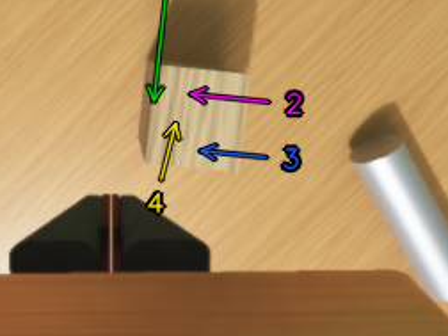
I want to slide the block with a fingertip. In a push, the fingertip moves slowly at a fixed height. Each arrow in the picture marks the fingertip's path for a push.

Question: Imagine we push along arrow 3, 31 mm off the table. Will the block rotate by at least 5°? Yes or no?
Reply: Yes
